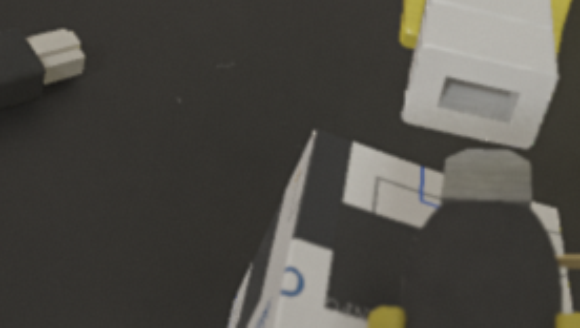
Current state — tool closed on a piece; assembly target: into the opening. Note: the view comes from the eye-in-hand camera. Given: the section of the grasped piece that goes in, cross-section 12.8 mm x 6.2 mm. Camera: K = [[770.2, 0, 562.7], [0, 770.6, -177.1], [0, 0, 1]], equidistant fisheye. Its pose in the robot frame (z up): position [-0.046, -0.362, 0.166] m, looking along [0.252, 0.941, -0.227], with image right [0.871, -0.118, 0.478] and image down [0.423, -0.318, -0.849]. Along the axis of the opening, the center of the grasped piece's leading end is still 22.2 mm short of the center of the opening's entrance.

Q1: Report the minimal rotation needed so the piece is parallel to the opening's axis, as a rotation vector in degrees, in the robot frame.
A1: [11, -1, 6]
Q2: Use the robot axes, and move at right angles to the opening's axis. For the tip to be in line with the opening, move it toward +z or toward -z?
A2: -z
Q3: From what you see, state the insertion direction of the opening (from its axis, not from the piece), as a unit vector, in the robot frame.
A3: [0.06, 1.00, 0.00]
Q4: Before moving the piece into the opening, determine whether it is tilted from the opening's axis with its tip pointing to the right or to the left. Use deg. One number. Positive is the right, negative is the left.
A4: 1
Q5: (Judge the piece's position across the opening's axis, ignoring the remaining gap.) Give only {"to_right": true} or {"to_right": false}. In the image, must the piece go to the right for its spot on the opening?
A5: {"to_right": false}
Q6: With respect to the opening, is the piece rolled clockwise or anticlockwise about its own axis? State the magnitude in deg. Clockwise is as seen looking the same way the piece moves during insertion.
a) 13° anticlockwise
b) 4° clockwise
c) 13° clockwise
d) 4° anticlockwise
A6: a
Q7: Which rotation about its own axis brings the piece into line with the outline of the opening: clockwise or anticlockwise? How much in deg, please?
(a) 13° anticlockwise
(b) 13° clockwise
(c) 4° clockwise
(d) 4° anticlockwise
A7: b
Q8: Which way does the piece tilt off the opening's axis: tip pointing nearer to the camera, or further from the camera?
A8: Further
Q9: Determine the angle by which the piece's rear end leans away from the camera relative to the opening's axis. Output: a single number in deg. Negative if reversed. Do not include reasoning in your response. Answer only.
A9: -12
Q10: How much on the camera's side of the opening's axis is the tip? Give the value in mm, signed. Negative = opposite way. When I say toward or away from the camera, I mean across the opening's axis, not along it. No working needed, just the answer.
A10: 5
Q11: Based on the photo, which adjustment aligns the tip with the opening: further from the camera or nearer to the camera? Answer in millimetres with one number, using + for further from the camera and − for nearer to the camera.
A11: 5
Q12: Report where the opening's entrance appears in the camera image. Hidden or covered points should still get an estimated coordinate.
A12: (478, 100)
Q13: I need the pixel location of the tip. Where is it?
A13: (488, 158)
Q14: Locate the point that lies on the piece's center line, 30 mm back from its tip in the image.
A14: (482, 270)
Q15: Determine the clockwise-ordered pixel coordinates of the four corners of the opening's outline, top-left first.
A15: (445, 75), (520, 92), (509, 123), (436, 107)
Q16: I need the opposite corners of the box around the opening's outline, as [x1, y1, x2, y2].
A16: [436, 75, 520, 123]
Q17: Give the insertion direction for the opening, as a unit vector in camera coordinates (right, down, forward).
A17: [-0.06, -0.29, 0.95]
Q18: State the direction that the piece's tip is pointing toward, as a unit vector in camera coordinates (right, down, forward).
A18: [-0.06, -0.09, 0.99]
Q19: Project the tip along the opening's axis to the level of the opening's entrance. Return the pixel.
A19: (491, 79)
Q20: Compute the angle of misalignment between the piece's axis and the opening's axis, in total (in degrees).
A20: 12°
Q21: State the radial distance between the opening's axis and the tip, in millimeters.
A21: 5 mm
